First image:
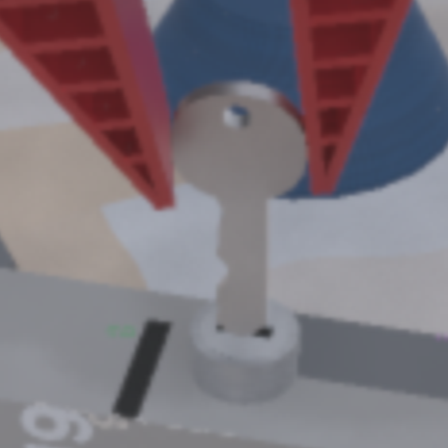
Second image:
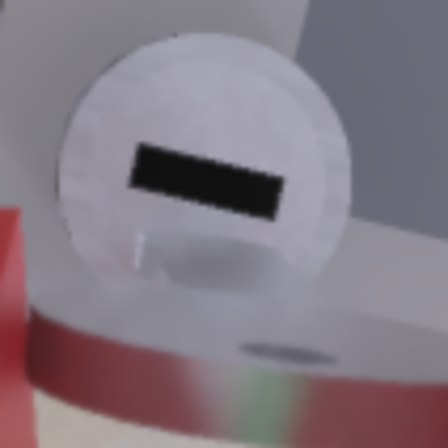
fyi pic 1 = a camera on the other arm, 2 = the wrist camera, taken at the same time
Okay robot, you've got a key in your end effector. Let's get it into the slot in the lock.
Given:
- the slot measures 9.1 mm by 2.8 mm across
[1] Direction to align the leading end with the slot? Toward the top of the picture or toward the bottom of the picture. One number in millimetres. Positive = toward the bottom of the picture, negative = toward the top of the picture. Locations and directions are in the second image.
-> -3.8

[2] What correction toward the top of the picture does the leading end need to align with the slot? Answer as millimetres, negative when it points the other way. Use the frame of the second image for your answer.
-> 3.8

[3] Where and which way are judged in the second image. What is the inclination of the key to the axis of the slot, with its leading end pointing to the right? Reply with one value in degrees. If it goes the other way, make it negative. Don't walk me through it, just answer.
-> 1.0

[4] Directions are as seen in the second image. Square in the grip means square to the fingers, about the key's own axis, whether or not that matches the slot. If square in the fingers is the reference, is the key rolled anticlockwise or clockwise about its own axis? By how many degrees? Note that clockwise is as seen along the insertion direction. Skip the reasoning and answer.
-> clockwise, 8.0 degrees

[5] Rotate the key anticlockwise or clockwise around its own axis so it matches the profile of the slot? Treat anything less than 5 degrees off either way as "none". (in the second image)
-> clockwise

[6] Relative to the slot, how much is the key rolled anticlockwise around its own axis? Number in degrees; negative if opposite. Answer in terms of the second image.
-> 6.2

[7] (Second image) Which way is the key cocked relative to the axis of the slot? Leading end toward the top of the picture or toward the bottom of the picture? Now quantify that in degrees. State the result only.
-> up, 2.5 degrees
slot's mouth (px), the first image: [245, 329]
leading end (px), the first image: [241, 331]
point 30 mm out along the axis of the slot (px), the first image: [247, 183]
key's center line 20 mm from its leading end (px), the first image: [240, 239]
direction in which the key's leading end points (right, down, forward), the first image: [-0.05, 0.68, 0.74]
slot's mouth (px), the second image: [206, 182]
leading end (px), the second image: [198, 249]
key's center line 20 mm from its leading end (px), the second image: [227, 298]
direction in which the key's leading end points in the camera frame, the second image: [-0.10, -0.23, 0.97]
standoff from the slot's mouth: 2.9 mm
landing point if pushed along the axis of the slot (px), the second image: [194, 245]
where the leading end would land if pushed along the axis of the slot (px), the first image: [241, 345]

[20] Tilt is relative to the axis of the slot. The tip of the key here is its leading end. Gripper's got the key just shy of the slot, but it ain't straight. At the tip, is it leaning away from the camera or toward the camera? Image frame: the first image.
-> Away

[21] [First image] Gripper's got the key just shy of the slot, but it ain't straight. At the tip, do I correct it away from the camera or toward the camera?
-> Toward
